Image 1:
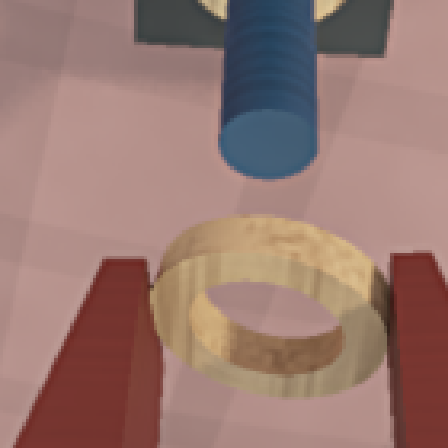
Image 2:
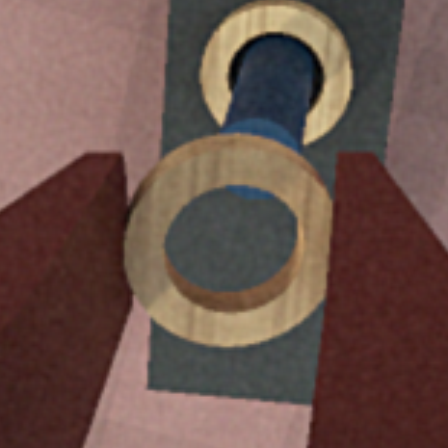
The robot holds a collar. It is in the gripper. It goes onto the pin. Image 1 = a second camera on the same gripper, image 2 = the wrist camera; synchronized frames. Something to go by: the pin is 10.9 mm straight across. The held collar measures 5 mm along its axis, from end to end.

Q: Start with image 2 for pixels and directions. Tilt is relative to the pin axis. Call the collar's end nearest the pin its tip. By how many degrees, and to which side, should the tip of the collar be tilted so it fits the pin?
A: 10° to the right

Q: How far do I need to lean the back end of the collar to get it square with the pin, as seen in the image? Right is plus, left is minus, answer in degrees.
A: -10°
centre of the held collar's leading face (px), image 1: (276, 291)
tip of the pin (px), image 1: (268, 145)
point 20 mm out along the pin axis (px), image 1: (266, 287)
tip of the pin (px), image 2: (256, 159)
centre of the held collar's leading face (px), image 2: (230, 231)
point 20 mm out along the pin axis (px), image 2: (240, 226)
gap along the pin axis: 20.7 mm
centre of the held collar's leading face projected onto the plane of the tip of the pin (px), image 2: (248, 161)
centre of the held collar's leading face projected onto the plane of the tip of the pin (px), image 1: (277, 144)
